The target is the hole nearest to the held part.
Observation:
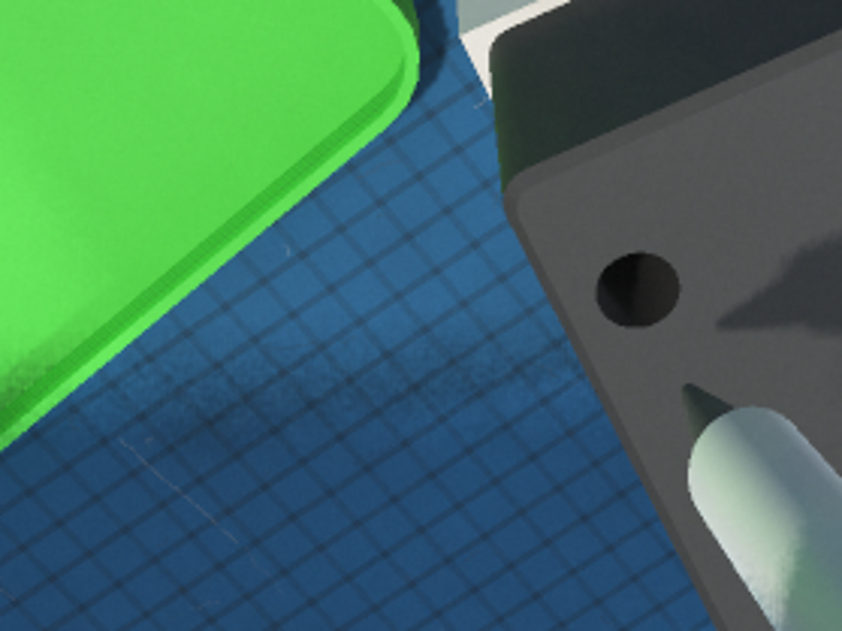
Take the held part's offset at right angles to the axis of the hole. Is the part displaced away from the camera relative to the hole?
Yes

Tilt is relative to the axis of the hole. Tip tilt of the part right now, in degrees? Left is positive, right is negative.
+10°

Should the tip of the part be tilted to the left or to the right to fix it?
The tip should be tilted to the right.

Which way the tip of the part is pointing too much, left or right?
It points too much to the left.

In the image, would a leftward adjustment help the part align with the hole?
Yes

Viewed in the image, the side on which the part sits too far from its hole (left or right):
Right

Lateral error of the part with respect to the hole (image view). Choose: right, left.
Right

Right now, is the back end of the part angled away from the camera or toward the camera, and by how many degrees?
Toward the camera, 15 degrees

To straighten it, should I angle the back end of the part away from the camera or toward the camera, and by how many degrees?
Away from the camera, 15 degrees
